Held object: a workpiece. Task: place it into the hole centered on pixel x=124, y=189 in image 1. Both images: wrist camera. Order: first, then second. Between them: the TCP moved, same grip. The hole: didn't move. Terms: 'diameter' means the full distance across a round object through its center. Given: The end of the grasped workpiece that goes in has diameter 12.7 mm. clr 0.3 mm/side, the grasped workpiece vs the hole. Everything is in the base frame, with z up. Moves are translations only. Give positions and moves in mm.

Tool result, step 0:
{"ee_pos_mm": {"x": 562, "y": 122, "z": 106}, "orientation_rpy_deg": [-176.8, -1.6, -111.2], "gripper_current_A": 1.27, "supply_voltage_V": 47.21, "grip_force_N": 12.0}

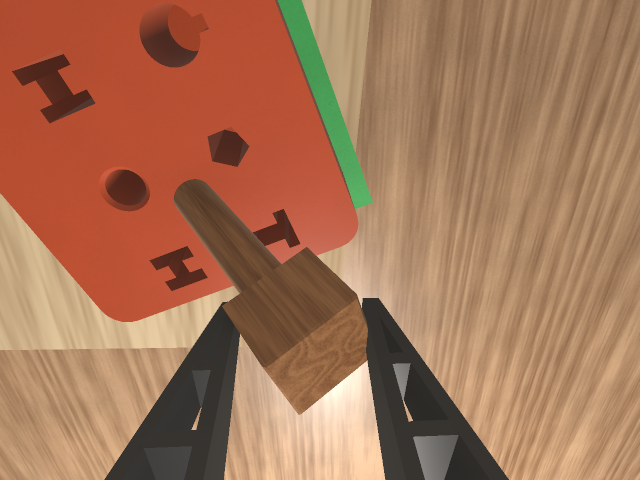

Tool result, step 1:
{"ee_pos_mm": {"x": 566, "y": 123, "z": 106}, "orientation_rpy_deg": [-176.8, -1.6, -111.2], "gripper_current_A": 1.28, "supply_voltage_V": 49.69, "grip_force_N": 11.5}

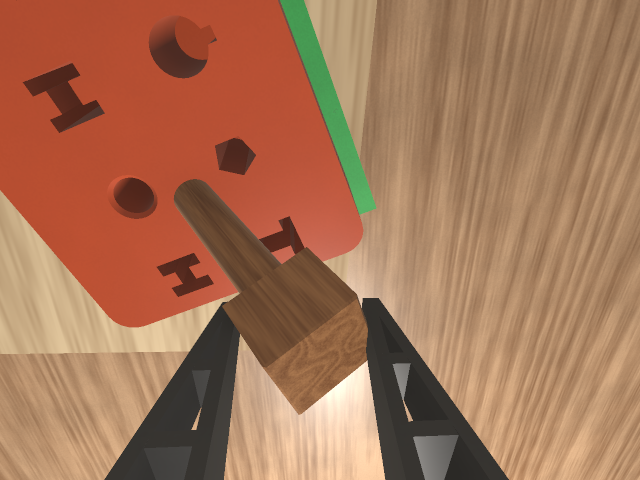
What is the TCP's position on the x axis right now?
566 mm
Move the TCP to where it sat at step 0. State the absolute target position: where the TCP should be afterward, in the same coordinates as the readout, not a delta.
{"x": 562, "y": 122, "z": 106}
